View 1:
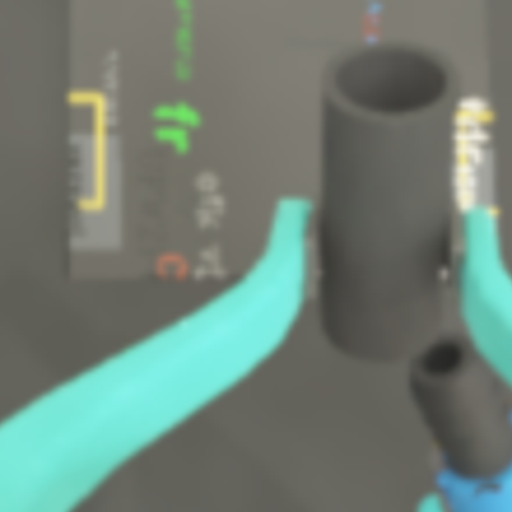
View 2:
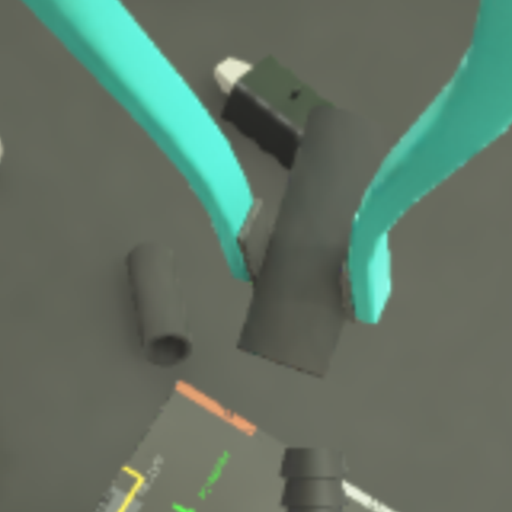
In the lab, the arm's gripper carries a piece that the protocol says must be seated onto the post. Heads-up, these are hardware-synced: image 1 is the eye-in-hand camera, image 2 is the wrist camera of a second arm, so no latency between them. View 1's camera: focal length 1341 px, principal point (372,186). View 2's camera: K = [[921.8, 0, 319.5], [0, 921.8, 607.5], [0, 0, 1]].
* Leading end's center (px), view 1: (380,319)
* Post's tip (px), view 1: (442,358)
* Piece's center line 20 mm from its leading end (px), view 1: (386,196)
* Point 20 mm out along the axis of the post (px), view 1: (394,252)
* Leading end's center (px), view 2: (281,364)
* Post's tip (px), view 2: (312,447)
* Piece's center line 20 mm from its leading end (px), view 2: (321,237)
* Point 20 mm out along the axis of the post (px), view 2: (310,321)
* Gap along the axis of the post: 13.2 mm
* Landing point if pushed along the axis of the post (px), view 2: (283,448)
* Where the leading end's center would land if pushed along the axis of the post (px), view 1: (413,387)

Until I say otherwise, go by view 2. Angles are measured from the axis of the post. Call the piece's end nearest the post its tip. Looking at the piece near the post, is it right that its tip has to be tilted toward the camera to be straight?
Yes

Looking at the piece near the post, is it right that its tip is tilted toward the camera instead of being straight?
No

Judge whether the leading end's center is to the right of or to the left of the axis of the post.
Left

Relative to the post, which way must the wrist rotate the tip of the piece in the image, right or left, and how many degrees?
Right, 20 degrees

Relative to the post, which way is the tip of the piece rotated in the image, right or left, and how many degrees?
Left, 20 degrees

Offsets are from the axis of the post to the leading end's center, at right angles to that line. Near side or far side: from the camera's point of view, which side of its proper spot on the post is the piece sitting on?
Near side

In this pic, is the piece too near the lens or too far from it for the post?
Too near

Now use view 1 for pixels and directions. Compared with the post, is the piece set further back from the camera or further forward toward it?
Further forward

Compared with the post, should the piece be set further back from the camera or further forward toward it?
Further back
